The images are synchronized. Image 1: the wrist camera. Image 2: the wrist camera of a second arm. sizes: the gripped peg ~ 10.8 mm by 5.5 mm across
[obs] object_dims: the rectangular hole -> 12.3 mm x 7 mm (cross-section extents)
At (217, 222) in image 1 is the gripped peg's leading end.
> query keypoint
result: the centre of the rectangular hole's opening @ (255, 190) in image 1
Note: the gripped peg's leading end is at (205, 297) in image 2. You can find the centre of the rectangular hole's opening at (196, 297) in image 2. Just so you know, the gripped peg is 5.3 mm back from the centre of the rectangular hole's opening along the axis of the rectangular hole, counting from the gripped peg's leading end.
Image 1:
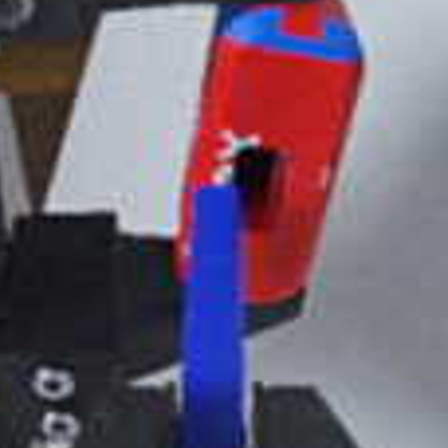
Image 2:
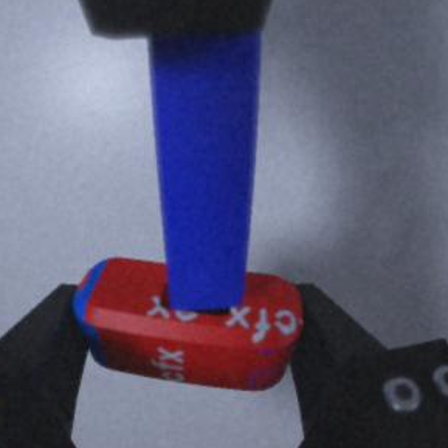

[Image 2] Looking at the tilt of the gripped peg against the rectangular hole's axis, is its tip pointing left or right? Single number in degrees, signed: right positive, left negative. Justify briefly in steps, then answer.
Tip at (205, 297)
30 mm back along its center line: (204, 107)
If it were straight, that would be at (209, 106)
The difference has a component of 4.9 px left
At about 9.34 px/mm, that's 4.9 / 9.34 = 0.5 mm
Its back end leans asin(0.5 / 30) = 1° that way, so its tip points right
=> 1
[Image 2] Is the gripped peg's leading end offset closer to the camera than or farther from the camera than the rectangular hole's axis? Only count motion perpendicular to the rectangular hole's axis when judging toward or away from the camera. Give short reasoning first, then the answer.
Image 2: tip at (205, 297), rectangular hole at (196, 297)
Image 1: tip at (217, 222), rectangular hole at (255, 190)
Let g be the gap along the axis, d the offset away from image 2's camera, and s the offset to the right in image 2
s ≈ 1.5 mm
In image 2 it looks 0.0 mm out along the axis: 0.66 g + 0.75 d - 0.01 s = 0.0
In image 1 it looks -4.8 mm across the axis (right is positive): 0.99 d - 0.13 s = -4.8
Solving: g = 5.3 mm, d = -4.7 mm
=> Closer
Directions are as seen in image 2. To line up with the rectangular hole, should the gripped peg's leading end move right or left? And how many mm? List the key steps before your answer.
Tip at (205, 297), rectangular hole at (196, 297)
Gap along the axis ≈ 5.3 mm
Pushed straight in, it lands at (205, 318)
Its miss has a component of 9.0 px right
Scale that way ≈ 5.94 px/mm
Offset = 9.0 / 5.94 = 1.5 mm
=> Left, 1.5 mm
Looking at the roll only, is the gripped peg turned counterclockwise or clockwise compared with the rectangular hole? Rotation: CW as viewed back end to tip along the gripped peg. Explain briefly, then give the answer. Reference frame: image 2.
Across its tip, its midline runs from (174, 299) to (236, 295)
Matched to the rectangular hole, that would run from (174, 294) to (237, 300)
So it's rolled about 13° counterclockwise
=> Counterclockwise
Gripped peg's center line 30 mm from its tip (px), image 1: (215, 392)
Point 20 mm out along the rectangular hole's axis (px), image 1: (262, 287)
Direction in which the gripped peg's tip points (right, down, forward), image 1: [0.01, -0.44, 0.90]
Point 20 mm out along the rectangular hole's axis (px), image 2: (196, 201)
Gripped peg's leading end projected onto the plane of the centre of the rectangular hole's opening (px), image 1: (217, 199)
